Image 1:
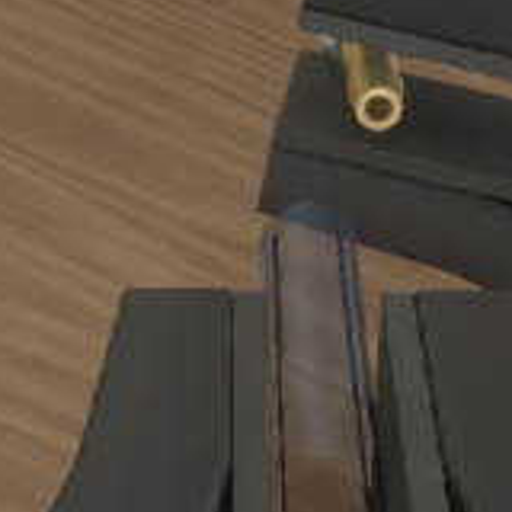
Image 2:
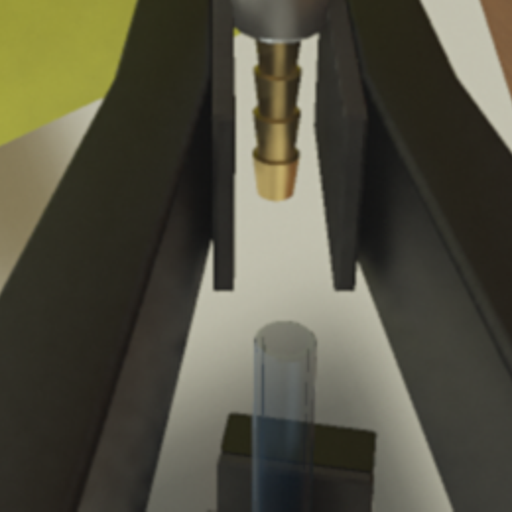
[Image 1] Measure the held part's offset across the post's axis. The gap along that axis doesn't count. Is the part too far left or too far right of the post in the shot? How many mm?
Left, 8.5 mm
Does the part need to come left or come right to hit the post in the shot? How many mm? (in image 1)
Right, 8.5 mm
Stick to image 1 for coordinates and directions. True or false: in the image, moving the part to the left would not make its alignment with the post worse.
False
